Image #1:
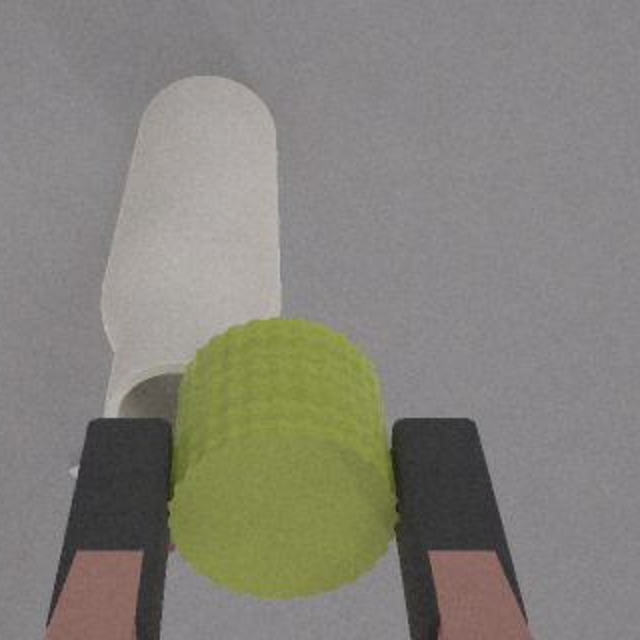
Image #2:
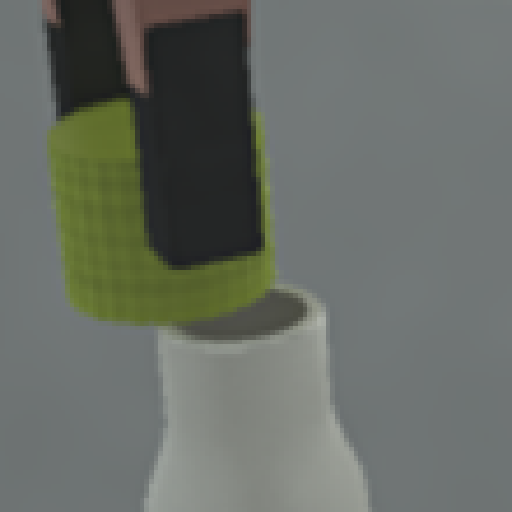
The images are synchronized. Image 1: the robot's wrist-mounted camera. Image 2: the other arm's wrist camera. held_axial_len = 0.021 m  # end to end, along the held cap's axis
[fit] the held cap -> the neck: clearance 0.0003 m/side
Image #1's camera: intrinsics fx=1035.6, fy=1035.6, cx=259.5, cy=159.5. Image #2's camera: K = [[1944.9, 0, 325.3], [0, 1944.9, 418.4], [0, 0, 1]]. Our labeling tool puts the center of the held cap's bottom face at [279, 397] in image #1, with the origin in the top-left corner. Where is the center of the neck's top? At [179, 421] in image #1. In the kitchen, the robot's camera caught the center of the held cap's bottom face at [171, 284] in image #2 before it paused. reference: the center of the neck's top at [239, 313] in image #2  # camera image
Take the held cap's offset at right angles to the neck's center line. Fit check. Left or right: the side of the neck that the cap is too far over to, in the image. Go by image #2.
Left
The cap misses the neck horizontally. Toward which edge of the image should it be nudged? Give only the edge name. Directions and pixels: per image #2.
right
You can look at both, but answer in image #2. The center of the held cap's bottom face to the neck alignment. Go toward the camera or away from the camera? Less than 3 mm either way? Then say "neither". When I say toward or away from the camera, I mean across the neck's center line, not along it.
Toward
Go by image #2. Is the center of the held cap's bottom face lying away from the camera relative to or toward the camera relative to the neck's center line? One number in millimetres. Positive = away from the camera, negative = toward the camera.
11.7
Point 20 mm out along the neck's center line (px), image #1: [168, 537]
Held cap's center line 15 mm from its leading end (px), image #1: [281, 480]
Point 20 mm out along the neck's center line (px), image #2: [225, 159]
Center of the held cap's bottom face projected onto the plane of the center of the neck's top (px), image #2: [171, 285]
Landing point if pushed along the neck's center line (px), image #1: [279, 397]
